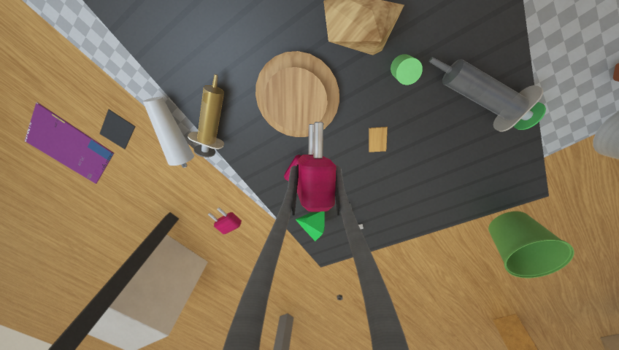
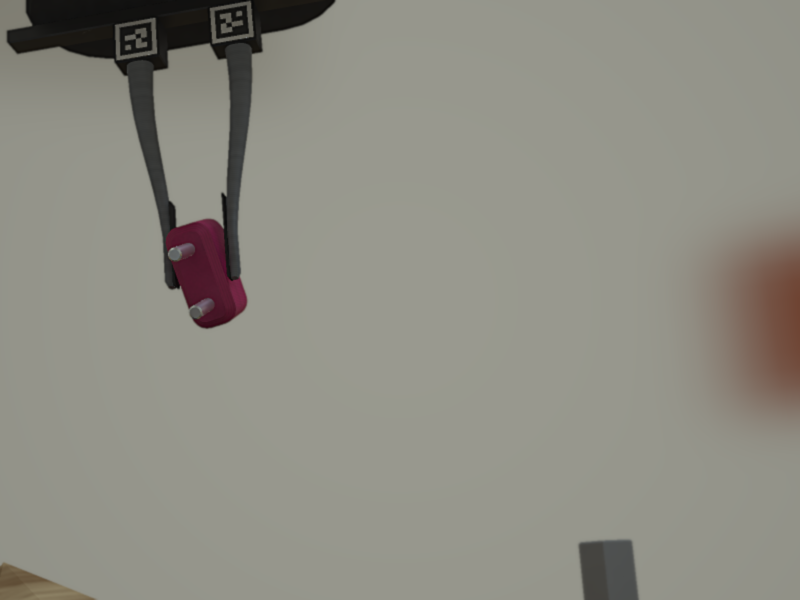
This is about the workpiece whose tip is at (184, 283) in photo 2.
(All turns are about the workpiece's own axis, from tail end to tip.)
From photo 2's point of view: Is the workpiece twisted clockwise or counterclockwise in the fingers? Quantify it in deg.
Counterclockwise, 9 deg
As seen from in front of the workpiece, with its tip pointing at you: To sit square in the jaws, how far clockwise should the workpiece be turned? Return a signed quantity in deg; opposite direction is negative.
9
